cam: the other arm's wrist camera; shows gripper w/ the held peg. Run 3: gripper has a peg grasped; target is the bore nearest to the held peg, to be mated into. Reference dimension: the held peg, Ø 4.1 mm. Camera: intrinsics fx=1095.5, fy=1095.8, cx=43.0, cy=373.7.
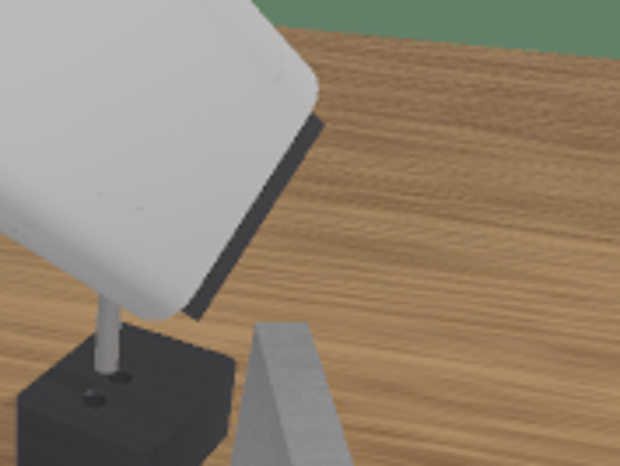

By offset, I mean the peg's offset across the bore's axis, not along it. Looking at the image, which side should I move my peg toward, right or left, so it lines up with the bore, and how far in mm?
Left, 2 mm
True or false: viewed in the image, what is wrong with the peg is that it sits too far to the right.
True
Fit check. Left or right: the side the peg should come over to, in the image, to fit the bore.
Left
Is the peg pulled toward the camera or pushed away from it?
pushed
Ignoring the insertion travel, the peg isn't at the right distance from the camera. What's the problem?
It's too far from the camera.
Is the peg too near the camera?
No
